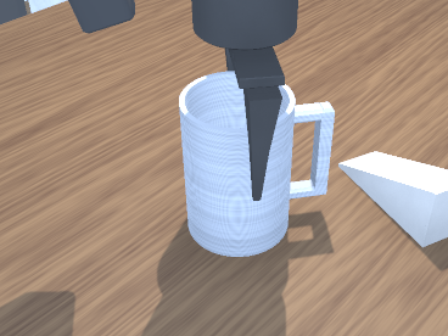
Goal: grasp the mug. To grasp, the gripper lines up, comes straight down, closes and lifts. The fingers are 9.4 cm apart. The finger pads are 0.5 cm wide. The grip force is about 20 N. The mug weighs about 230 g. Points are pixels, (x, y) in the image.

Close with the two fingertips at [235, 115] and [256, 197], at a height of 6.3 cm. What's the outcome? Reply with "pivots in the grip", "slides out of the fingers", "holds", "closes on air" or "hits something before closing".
holds
